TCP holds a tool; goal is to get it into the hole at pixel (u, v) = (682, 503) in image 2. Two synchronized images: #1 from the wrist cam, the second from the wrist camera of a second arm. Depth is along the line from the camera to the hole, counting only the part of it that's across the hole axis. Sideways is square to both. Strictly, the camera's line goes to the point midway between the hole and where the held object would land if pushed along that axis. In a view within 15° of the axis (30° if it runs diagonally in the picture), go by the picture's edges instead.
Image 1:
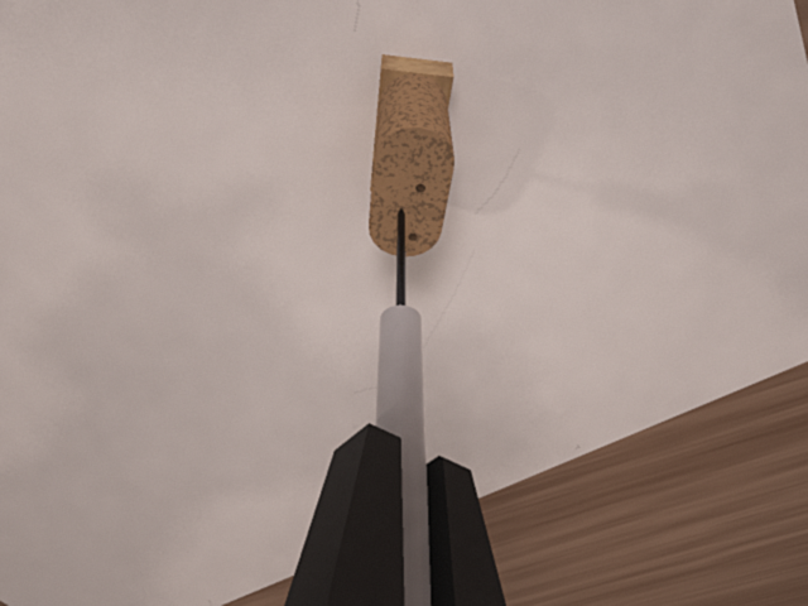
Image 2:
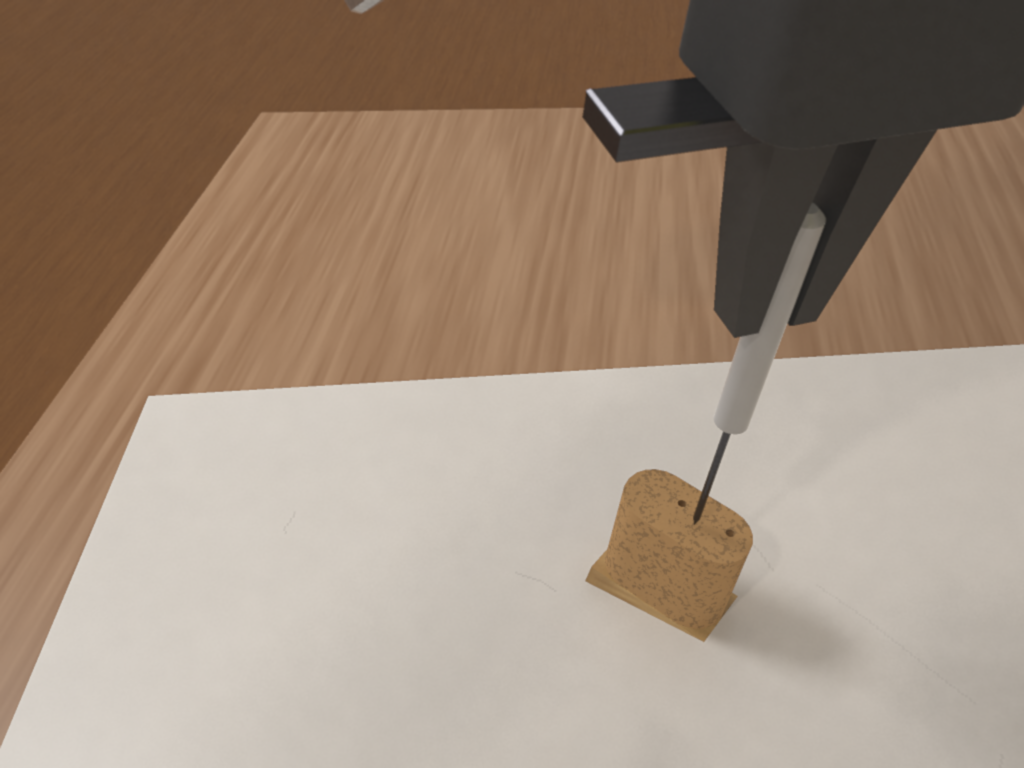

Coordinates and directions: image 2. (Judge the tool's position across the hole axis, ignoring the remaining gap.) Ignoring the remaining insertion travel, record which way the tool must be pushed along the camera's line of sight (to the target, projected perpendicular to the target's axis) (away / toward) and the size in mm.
Away, 5.4 mm
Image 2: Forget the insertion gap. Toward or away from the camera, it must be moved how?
Away from the camera
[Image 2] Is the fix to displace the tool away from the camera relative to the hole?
Yes
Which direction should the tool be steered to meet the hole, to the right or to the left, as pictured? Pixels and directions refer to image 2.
It should be steered to the left.
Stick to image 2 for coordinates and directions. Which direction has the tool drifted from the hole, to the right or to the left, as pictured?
It has drifted to the right.
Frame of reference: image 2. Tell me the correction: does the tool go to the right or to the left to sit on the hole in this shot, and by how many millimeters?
To the left, 4.7 millimeters
